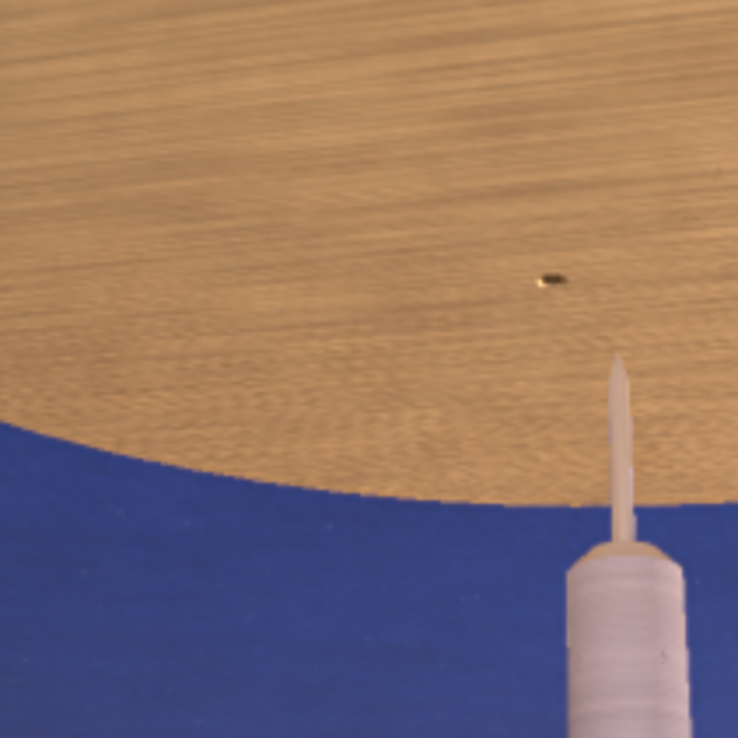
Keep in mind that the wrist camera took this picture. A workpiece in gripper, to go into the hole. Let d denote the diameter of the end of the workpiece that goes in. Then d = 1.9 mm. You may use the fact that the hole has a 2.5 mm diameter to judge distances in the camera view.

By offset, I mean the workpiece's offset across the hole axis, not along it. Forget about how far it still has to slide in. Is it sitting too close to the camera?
No
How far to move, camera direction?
1.6 mm toward the camera.
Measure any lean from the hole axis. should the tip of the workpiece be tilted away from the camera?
no
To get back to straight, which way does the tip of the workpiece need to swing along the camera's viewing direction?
Toward the camera
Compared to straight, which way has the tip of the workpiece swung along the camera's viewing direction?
Away from the camera
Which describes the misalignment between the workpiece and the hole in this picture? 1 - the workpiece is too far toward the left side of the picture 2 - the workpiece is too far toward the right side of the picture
2
